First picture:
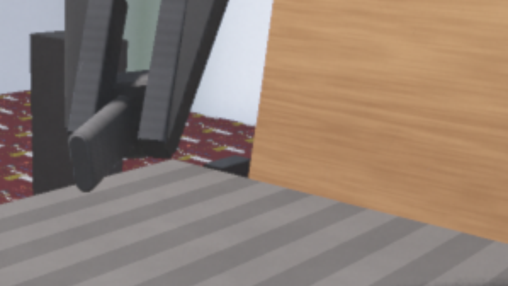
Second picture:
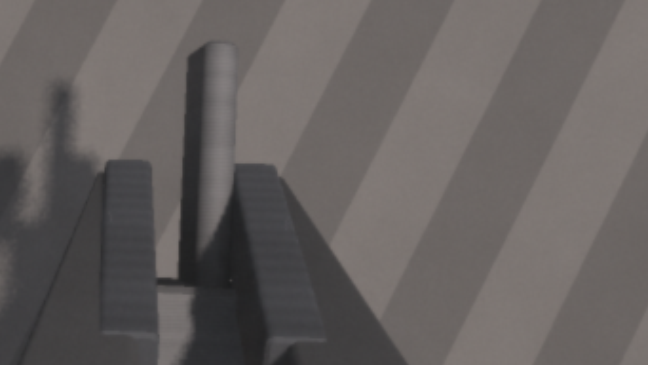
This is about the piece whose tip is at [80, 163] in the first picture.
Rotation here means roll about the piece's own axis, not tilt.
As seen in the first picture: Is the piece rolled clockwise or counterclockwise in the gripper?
counterclockwise
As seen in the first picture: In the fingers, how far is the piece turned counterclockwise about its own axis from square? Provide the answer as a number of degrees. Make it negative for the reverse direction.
+10
